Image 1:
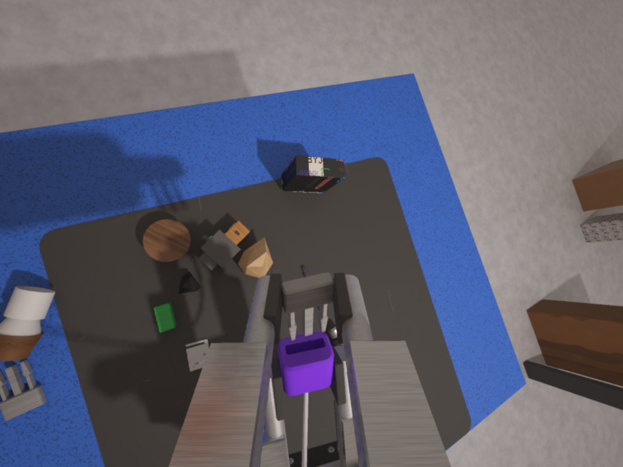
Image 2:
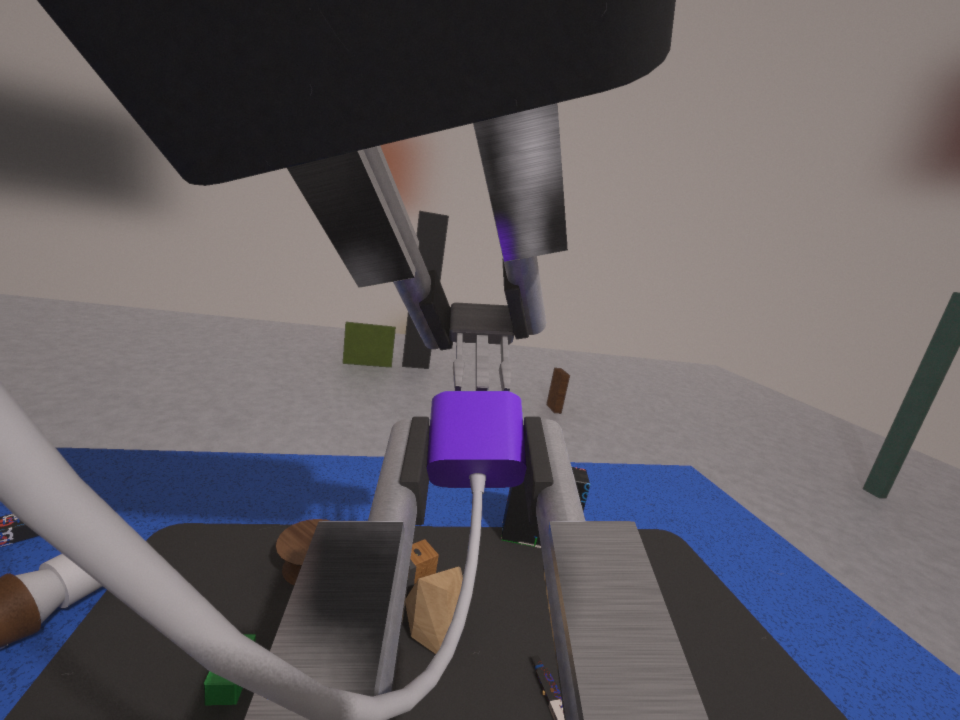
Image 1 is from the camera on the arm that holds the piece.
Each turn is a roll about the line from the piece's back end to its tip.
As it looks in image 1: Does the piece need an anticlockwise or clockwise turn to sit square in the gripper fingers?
Clockwise

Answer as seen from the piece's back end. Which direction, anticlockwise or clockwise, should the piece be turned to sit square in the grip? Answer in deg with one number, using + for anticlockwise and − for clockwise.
-18

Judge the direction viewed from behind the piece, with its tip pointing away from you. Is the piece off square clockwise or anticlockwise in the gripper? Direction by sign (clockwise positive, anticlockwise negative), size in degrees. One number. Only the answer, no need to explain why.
-18

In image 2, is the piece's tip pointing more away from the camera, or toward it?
Toward

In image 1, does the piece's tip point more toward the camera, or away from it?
Away
